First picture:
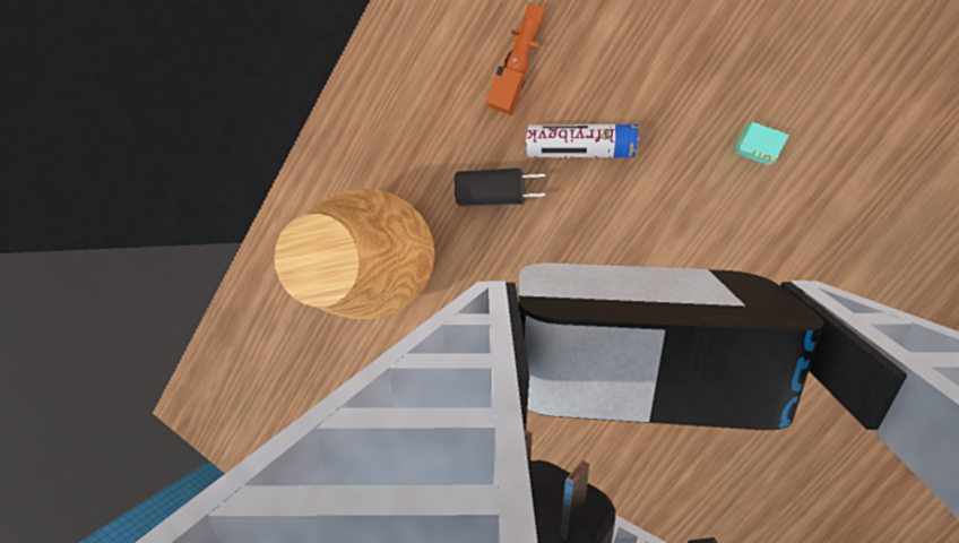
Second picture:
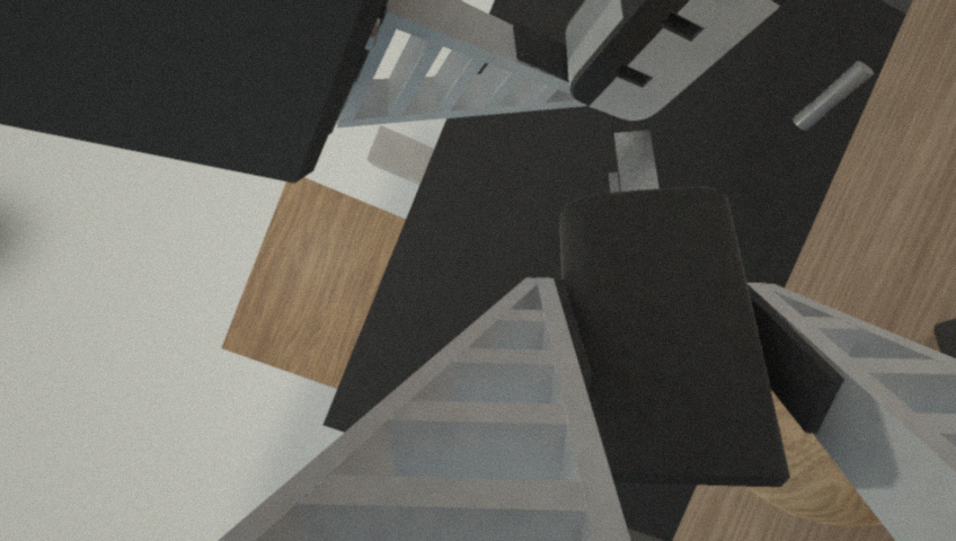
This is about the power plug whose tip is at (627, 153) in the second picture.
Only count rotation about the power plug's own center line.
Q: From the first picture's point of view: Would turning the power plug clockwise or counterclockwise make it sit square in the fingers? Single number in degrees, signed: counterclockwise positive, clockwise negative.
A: 10
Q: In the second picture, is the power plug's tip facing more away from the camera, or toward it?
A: away
